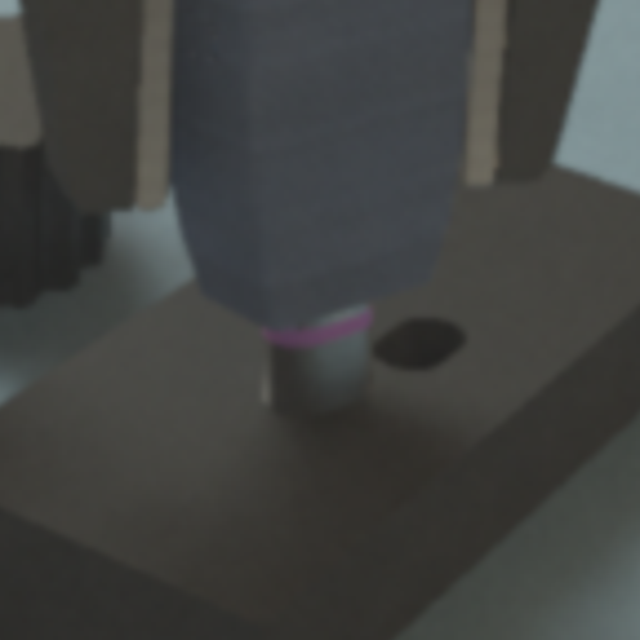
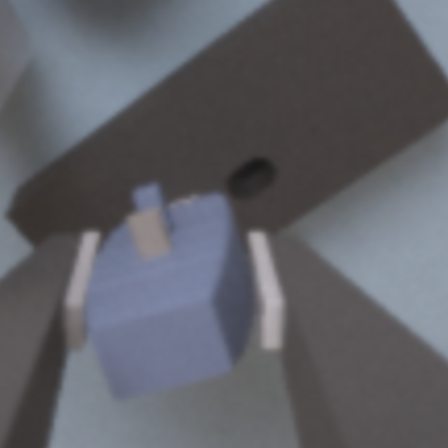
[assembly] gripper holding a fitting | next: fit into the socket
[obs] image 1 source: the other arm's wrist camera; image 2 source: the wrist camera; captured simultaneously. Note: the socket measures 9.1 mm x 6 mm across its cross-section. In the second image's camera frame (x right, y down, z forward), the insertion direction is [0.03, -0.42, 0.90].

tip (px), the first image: (318, 397)

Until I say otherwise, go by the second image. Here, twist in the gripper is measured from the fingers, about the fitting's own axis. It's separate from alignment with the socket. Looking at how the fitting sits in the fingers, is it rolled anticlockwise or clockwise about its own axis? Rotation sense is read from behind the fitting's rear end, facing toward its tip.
anticlockwise
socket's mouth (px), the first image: (419, 343)
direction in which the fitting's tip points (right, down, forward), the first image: [0.01, 0.92, 0.39]
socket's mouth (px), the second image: (251, 179)
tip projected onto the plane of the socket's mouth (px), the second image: (187, 213)
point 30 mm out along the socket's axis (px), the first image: (453, 1)
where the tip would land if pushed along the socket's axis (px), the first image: (318, 403)
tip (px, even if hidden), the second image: (187, 215)

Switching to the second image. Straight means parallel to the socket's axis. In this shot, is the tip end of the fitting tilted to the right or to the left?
It's tilted to the right.

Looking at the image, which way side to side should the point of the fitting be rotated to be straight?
Left
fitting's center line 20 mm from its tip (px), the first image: (314, 154)

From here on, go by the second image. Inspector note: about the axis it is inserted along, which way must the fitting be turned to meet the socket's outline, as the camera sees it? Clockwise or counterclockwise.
counterclockwise

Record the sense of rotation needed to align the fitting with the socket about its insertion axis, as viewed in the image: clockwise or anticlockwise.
anticlockwise

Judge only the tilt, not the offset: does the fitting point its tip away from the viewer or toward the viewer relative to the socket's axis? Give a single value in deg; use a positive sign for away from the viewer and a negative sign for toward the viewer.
+8

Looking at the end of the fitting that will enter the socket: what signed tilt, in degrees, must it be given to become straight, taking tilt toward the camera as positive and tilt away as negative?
8°
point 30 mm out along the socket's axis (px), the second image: (260, 262)
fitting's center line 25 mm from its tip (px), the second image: (177, 266)
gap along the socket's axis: 0.1 cm

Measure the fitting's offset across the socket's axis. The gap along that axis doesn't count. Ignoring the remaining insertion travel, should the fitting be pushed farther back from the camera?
No.
